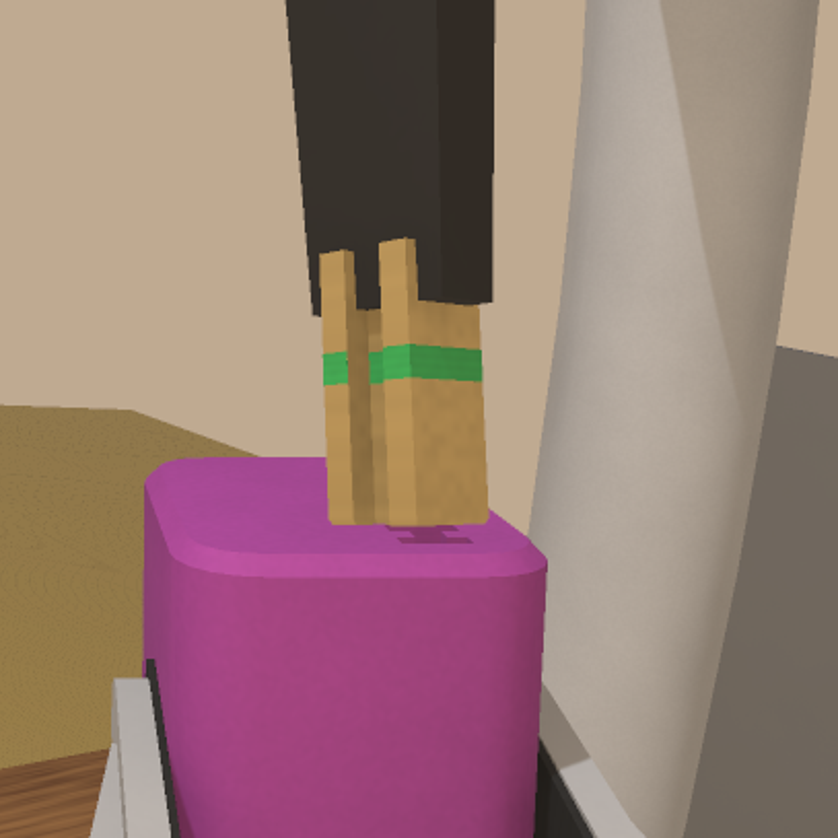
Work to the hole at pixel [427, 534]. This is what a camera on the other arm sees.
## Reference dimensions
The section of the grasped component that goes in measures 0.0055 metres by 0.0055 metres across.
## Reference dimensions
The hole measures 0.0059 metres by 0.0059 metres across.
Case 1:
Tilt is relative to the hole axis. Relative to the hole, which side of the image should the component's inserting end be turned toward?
Left
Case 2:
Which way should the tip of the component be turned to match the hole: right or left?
Left
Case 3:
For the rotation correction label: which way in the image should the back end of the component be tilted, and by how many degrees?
Right, 4°
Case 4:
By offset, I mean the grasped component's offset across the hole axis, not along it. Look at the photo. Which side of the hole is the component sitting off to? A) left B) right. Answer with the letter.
A
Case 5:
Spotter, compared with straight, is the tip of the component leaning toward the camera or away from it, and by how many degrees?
Toward the camera, 13°
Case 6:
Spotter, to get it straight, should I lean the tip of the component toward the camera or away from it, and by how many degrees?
Away from the camera, 13°
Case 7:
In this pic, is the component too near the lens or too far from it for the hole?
Too near
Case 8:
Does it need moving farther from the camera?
Yes.
